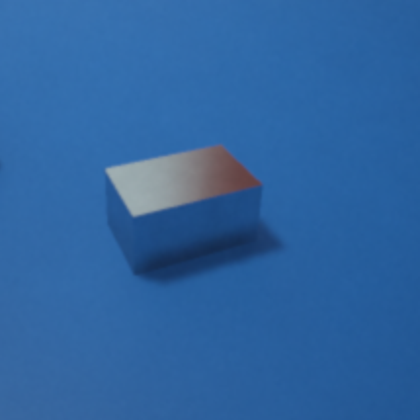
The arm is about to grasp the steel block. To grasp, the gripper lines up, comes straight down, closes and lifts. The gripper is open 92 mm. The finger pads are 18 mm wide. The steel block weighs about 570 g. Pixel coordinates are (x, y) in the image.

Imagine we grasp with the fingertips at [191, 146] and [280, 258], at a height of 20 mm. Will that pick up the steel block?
Yes
